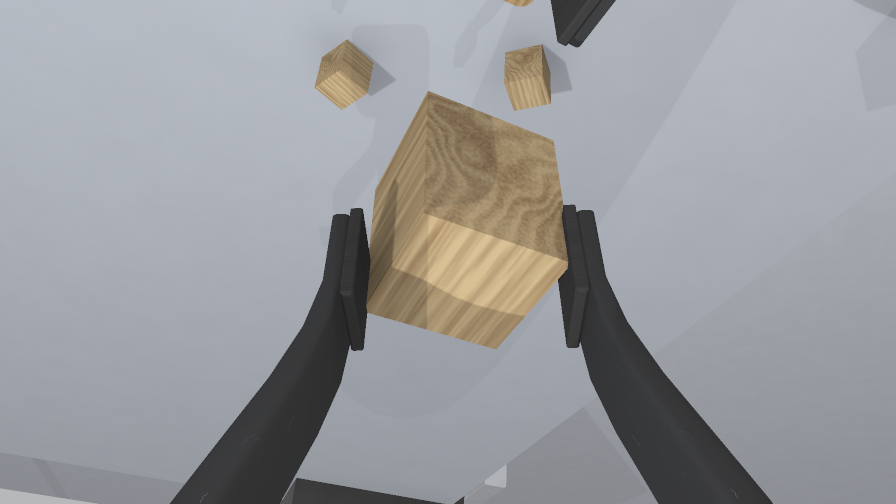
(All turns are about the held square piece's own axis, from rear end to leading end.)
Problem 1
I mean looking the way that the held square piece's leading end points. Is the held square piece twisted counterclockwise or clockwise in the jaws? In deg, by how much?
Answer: 27 deg clockwise

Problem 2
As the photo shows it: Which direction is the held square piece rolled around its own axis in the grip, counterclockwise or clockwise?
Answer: Clockwise
